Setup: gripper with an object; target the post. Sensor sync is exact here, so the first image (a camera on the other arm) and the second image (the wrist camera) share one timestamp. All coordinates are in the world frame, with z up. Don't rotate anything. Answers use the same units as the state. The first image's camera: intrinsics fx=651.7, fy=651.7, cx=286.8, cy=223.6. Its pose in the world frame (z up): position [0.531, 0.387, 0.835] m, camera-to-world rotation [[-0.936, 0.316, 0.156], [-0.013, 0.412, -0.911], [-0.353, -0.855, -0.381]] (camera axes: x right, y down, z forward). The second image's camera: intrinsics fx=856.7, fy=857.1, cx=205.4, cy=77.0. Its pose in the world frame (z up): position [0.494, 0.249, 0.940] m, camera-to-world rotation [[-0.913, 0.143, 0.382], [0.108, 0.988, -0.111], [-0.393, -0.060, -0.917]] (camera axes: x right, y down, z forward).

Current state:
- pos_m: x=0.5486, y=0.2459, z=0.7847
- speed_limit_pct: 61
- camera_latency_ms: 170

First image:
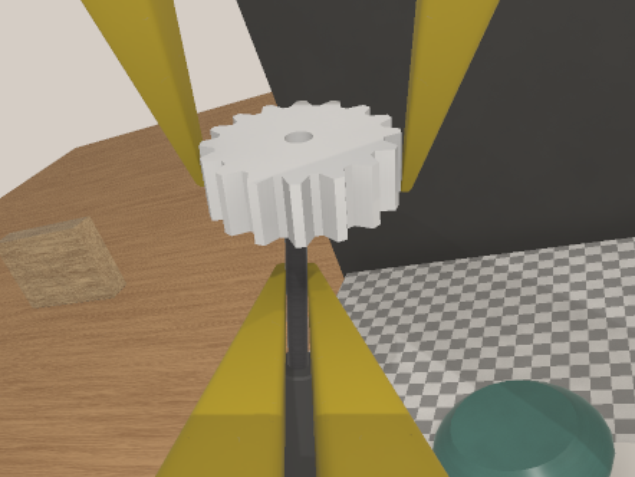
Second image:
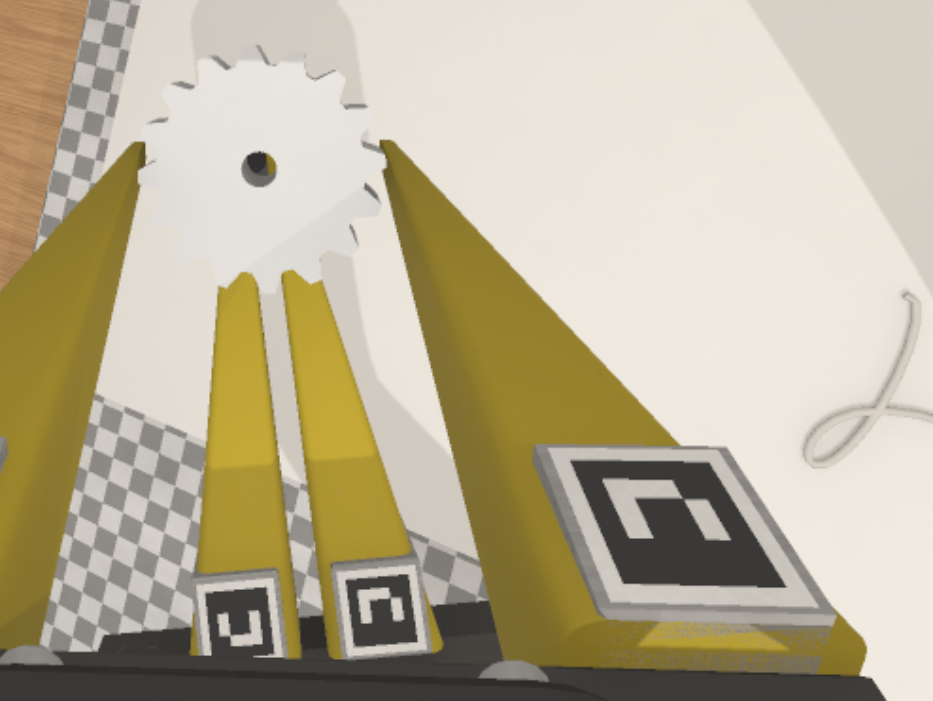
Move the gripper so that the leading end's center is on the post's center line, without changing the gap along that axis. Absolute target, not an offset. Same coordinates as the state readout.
x=0.5505, y=0.2458, z=0.7854
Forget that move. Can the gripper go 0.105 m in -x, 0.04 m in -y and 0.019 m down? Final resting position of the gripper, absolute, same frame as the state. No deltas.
x=0.4436, y=0.2059, z=0.7657
